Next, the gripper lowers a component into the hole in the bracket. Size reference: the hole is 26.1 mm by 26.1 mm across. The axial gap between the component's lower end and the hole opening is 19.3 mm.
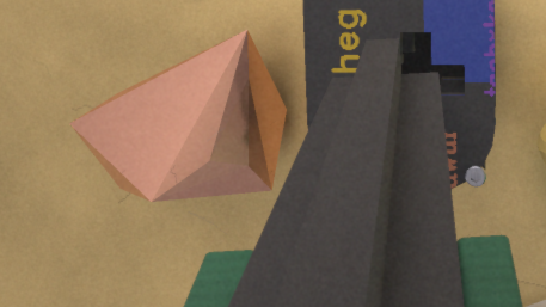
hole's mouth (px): (416, 80)
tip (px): (386, 90)
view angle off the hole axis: 13°
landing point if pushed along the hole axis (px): (399, 76)
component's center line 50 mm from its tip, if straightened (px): (328, 153)
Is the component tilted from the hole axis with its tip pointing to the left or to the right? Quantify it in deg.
left, 7°
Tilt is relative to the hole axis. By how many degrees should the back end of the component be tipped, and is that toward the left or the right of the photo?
7°, toward the left.
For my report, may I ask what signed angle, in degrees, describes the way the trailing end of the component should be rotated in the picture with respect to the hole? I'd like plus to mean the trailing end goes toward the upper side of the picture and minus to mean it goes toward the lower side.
+8°
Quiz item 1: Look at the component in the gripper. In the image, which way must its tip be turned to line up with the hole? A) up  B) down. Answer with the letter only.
B
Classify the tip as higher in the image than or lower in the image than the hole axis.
higher
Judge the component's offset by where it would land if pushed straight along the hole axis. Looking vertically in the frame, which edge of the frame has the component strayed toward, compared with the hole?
The top edge
